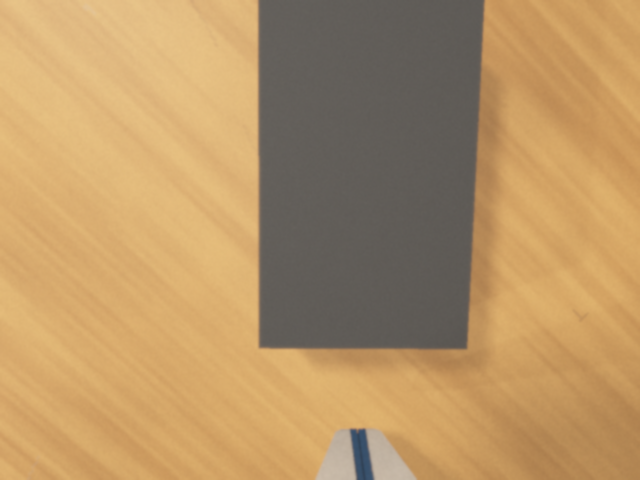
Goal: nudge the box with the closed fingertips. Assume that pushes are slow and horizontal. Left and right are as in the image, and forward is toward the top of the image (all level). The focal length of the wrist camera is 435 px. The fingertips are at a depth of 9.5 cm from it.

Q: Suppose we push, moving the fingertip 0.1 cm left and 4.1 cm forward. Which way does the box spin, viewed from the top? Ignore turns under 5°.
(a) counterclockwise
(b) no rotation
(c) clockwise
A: b

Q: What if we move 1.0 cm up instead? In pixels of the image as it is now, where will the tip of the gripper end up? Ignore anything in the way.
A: [362, 463]

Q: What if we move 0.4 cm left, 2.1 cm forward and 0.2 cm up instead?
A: [339, 345]
